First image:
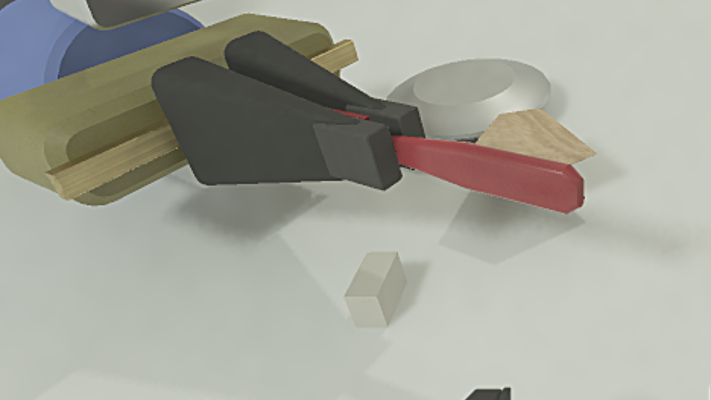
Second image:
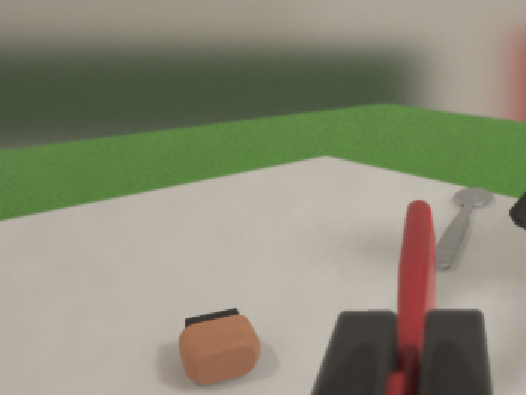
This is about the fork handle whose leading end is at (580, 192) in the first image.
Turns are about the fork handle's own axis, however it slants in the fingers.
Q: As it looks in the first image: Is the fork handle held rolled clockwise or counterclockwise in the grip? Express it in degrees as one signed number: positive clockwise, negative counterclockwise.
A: +7.5

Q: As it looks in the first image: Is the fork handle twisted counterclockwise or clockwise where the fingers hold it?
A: clockwise

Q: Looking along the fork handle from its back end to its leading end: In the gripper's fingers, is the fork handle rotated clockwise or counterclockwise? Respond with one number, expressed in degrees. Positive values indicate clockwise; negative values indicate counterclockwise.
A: -7.5
